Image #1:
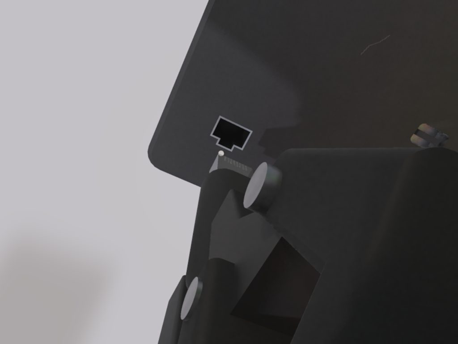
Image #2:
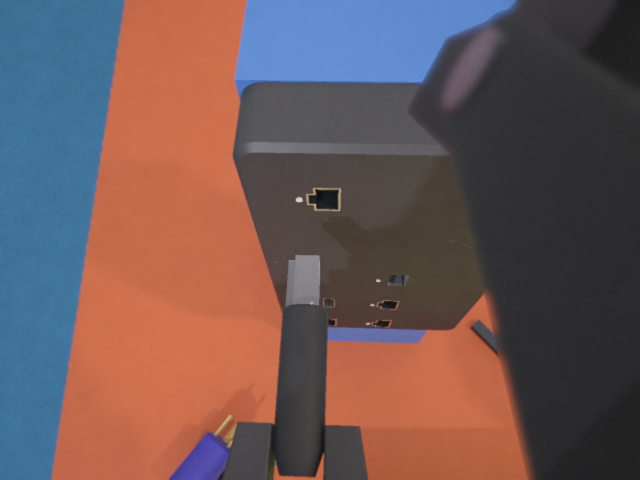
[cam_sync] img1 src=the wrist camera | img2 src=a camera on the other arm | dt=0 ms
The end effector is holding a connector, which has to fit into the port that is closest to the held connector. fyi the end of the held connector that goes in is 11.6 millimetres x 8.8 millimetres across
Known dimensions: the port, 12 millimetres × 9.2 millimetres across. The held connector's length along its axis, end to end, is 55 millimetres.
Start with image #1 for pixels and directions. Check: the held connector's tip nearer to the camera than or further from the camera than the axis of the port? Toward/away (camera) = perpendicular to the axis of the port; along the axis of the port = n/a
Further
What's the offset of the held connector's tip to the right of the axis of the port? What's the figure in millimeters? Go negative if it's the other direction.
-0.6
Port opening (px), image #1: (231, 133)
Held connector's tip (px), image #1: (230, 169)
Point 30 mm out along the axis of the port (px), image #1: (232, 166)
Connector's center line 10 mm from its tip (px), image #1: (231, 183)
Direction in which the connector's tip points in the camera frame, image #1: [0.00, -0.41, 0.91]
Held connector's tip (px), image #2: (308, 263)
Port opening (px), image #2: (327, 199)
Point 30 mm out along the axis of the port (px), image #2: (323, 293)
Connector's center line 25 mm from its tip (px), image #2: (304, 349)
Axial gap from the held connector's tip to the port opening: 20.2 mm
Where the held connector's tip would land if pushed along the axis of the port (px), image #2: (311, 202)
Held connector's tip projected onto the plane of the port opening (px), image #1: (230, 146)
